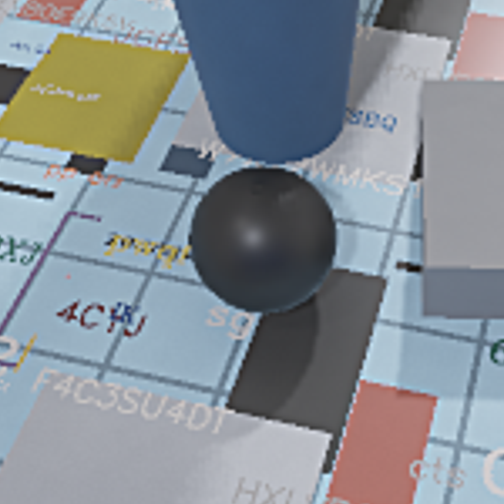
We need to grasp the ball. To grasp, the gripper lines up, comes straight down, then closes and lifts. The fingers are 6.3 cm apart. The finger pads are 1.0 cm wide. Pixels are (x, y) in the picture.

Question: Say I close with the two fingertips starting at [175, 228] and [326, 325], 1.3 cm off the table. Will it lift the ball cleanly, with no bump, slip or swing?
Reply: Yes
